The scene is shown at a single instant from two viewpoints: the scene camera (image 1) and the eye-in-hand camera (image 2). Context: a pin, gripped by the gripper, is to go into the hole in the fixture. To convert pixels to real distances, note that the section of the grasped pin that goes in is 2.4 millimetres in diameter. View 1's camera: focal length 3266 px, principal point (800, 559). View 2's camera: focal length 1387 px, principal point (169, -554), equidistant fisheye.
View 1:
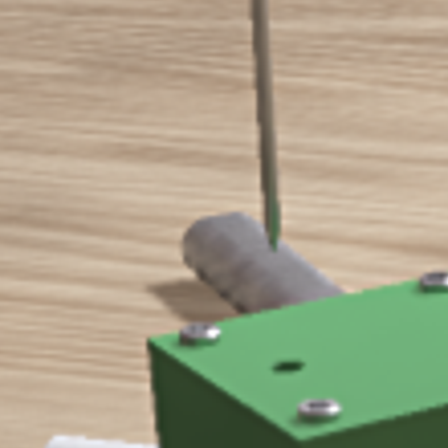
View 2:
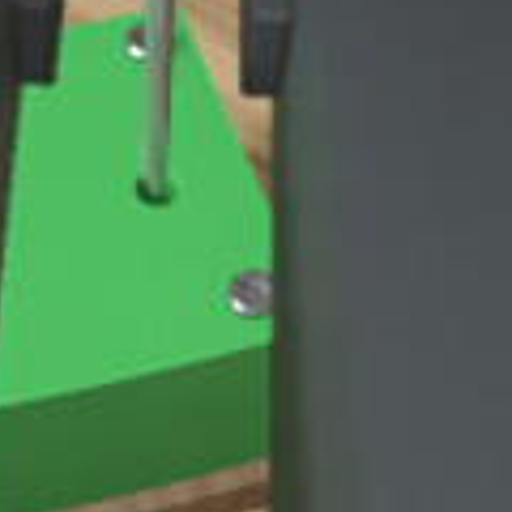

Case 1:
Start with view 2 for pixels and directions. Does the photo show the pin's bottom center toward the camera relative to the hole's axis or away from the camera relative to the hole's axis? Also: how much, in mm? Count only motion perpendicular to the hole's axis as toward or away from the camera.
9.2 mm toward
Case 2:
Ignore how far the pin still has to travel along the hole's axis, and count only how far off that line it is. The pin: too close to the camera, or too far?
Too close
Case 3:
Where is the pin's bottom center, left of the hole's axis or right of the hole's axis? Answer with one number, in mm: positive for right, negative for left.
-0.2
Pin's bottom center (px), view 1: (274, 252)
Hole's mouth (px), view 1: (286, 366)
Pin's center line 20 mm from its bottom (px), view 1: (265, 108)
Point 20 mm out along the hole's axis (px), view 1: (274, 223)
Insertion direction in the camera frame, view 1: [0.01, 0.92, 0.40]
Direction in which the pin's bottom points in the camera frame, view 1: [-0.01, 0.91, 0.40]
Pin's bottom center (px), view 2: (155, 194)
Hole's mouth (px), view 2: (158, 188)
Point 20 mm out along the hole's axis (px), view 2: (166, 80)
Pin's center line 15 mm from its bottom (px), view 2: (157, 105)
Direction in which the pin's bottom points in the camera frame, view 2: [-0.02, 0.90, 0.44]
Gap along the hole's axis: 13.0 mm
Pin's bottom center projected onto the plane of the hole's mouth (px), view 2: (150, 258)
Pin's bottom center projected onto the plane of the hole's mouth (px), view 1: (281, 343)
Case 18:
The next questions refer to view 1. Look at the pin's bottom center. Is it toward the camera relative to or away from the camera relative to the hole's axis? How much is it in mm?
9.2 mm away
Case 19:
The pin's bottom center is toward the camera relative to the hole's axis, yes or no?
No
